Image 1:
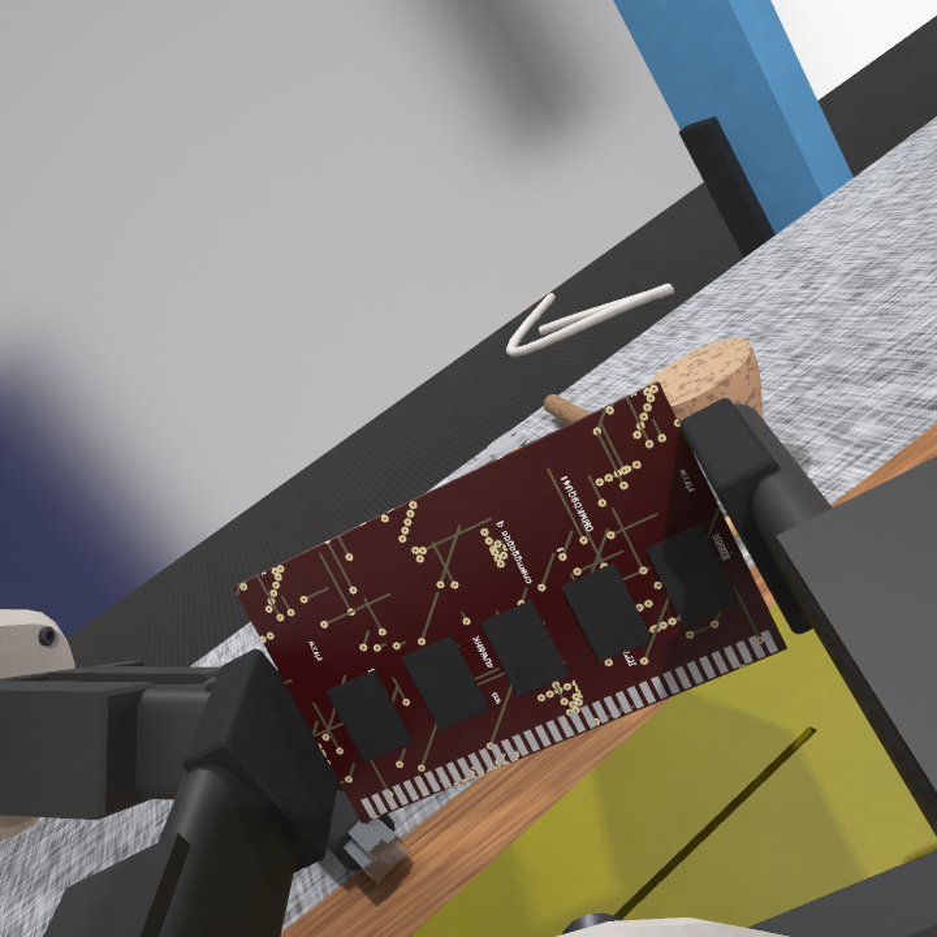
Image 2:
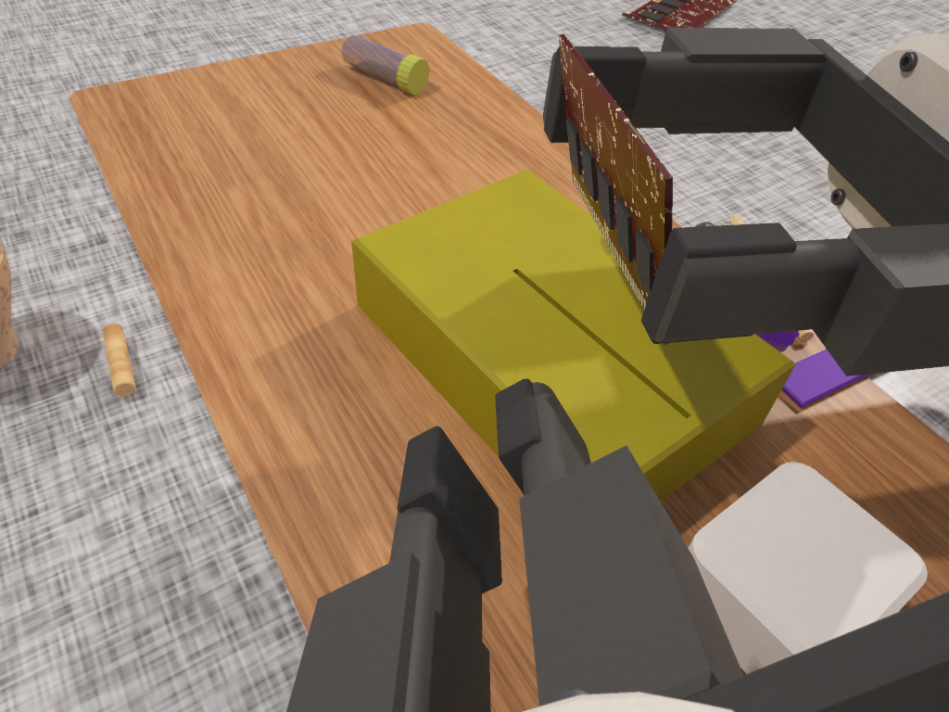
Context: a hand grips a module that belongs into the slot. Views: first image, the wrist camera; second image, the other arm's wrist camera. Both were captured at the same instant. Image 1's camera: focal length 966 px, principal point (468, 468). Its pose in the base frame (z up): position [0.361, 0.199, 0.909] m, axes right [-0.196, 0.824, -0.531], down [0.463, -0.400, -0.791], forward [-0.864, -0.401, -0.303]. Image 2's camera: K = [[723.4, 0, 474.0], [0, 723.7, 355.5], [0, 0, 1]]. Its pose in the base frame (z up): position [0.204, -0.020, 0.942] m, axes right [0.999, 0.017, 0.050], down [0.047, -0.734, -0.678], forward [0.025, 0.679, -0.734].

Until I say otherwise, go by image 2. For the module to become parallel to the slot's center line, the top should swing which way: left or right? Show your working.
Lower end at (615, 252)
30 mm back along its center line: (609, 153)
If it were straight, that would be at (639, 153)
The difference has a component of 29.0 px left
At about 4.23 px/mm, that's 29.0 / 4.23 = 6.9 mm
Its top leans asin(6.9 / 30) = 13° that way, so its lower end points right
=> right

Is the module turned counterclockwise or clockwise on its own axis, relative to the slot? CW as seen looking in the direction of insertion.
clockwise

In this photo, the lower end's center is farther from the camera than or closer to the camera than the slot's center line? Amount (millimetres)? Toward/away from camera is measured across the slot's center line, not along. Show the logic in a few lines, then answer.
Image 2: lower end at (615, 252), slot at (594, 336)
Image 1: lower end at (565, 738), slot at (661, 874)
Let g be the gap along the axis, d the offset away from image 2's camera, and s the offset to the right in image 2
s ≈ 0.0 mm
In image 2 it looks 23.3 mm out along the axis: 0.72 g + 0.7 d = 23.3
In image 1 it looks 24.1 mm out along the axis: 0.74 g - 0.47 d - 0.48 s = 24.1
Solving: g = 32.5 mm, d = -0.1 mm
=> closer, 0.1 mm
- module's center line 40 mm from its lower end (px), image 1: (450, 517)
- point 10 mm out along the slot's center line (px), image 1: (633, 834)
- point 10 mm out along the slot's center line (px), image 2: (600, 312)
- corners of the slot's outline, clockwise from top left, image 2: (514, 272), (519, 270), (688, 412), (683, 416)
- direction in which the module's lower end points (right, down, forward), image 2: [0.18, 0.69, 0.70]
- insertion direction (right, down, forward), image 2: [-0.05, 0.68, 0.73]
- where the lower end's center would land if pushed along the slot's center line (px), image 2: (594, 336)
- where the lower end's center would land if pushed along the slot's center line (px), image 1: (661, 874)

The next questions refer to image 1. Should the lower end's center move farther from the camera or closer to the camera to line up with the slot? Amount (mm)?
0.0 mm

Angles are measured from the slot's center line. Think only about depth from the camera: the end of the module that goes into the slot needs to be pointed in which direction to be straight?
Away from the camera

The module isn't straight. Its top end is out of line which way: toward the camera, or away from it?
away
